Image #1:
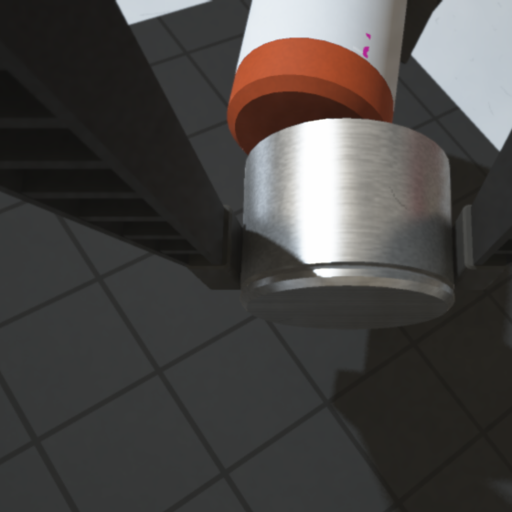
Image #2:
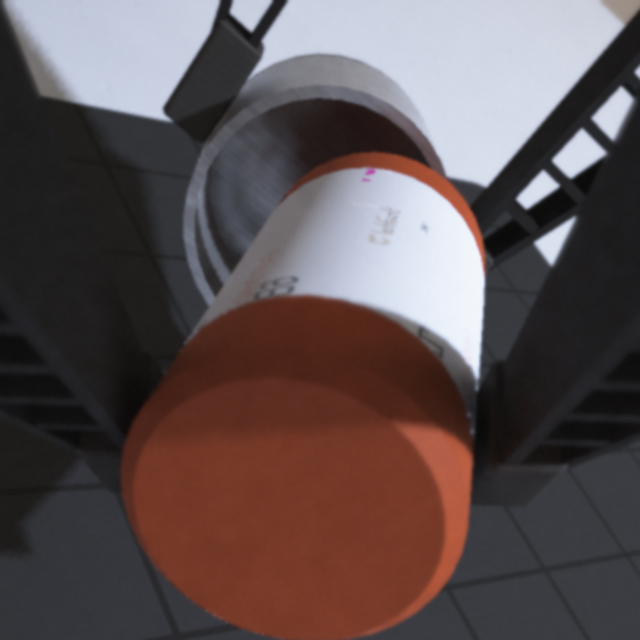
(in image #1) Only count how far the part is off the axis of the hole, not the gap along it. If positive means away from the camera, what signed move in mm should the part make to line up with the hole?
+3 mm
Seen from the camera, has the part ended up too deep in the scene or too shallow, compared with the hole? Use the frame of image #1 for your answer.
Too shallow
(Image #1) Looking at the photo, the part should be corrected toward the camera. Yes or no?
No
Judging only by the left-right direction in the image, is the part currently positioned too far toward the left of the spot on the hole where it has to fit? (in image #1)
Yes
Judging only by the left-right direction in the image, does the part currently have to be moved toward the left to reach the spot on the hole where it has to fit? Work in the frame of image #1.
No
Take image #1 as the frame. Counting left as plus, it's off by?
9 mm
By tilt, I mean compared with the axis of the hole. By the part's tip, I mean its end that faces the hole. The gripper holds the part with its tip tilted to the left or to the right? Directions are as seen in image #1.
The tip is tilted to the left.
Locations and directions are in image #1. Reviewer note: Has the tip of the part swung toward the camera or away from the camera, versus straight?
The tip has swung 6° toward the camera.
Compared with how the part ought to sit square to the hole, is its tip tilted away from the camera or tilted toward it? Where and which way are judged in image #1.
Toward it
